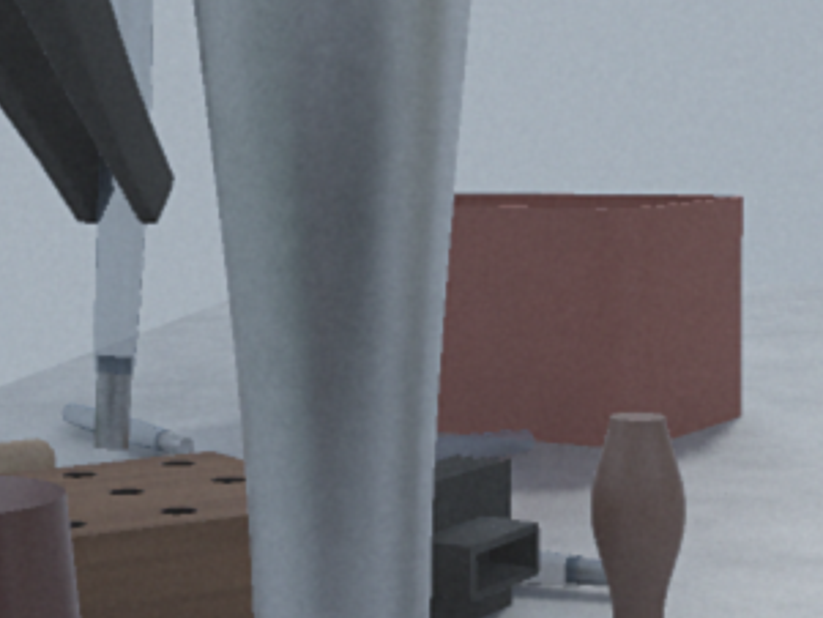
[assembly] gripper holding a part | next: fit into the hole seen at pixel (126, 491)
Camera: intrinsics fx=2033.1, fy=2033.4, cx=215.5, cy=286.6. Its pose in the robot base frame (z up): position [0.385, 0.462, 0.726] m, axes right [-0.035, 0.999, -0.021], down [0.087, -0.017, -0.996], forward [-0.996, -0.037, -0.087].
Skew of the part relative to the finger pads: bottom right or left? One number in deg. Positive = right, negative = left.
0
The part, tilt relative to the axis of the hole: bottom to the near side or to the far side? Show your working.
If it were straight, the part would be seen about 81° from end-on
It's seen about 87° from end-on
Its back end leans 87 - 81 = 6° to the far side, so its bottom points to the near side
Answer: near side
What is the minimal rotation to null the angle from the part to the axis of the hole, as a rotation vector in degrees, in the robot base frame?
[3, 7, 0]
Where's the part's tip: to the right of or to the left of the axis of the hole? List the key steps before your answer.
Bottom at [111, 448], hole at [126, 491]
Gap along the axis ≈ 11.2 mm
Pushed straight in, it lands at [112, 512]
Its miss has a component of 14.4 px left
Scale that way ≈ 5.61 px/mm
Offset = 14.4 / 5.61 = 2.6 mm
Answer: left
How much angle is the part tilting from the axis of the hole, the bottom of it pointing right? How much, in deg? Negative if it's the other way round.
-4
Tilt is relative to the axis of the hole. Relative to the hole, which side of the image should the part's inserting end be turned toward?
Right
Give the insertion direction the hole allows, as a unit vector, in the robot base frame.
[0.00, 0.00, -1.00]
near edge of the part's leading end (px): [111, 449]
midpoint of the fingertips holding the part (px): [128, 205]
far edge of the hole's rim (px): [126, 488]
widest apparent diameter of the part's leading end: 35 px
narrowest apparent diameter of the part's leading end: 2 px
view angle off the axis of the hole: 79°
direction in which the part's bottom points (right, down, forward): [-0.04, 1.00, -0.03]
